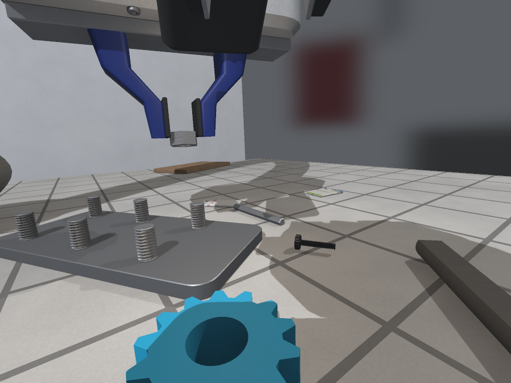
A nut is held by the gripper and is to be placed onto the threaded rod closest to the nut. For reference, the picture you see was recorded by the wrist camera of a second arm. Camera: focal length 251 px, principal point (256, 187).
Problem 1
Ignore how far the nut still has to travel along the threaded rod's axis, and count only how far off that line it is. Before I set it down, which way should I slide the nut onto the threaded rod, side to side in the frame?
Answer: Right
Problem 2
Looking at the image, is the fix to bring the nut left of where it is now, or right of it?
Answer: The fix is to bring it right.
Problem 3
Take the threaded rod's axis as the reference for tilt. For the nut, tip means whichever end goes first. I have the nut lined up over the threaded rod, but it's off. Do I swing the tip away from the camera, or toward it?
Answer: Away from the camera.
